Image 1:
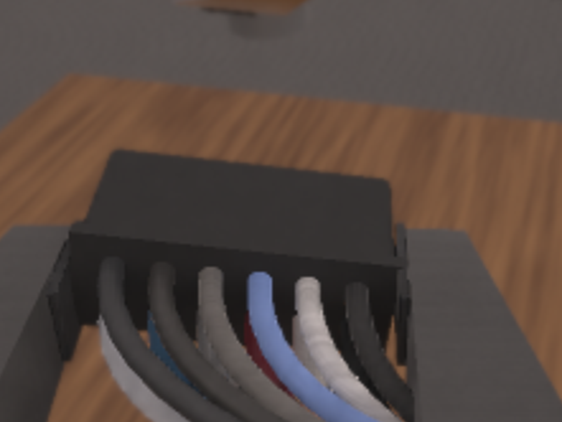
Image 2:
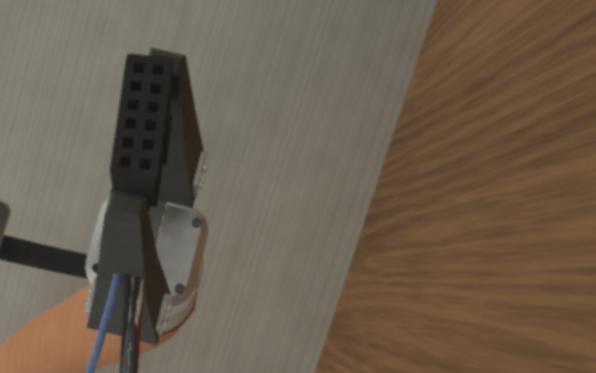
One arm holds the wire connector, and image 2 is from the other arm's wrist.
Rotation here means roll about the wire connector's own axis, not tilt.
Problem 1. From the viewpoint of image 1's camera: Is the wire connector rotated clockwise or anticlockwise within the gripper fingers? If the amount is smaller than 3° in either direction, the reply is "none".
clockwise
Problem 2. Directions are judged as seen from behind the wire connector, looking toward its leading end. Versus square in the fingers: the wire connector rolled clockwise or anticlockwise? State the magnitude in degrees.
clockwise, 7°
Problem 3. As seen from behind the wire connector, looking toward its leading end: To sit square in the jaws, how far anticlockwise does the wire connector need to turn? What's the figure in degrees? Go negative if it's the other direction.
7
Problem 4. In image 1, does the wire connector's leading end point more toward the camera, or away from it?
away
